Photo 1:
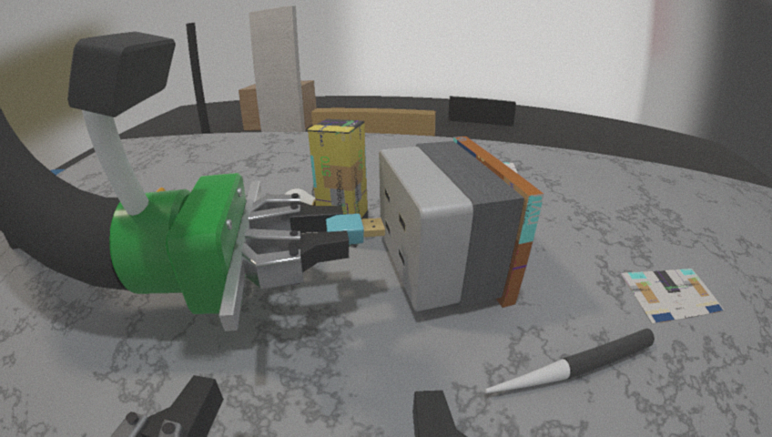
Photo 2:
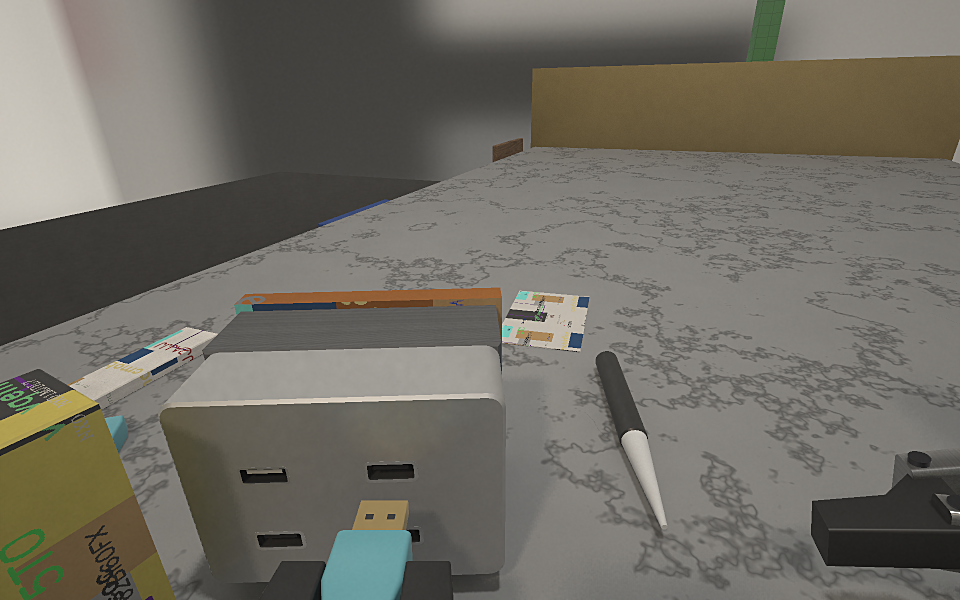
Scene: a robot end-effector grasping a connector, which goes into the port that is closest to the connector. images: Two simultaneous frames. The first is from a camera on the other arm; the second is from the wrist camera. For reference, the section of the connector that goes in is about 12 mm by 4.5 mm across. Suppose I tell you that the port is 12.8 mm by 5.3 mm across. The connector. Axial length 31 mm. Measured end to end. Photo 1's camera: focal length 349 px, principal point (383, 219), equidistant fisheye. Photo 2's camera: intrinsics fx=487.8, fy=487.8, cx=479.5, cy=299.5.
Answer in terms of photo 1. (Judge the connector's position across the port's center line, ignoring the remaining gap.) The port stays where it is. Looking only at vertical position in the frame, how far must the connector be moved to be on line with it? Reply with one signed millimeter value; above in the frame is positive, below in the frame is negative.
+1 mm
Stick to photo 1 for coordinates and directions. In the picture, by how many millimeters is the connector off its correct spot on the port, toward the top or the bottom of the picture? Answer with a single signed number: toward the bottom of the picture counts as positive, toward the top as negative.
+1 mm
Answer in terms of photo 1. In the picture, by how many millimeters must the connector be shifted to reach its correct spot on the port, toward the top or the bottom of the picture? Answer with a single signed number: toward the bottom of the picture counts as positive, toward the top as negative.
-1 mm
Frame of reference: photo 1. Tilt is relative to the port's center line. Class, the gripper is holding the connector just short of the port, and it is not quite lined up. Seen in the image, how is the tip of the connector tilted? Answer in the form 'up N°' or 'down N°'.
down 3.9°
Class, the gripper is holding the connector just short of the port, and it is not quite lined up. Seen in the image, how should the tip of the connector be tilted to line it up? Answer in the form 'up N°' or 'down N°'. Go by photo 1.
up 3.9°
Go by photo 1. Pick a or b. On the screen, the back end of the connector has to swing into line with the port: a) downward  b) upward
a
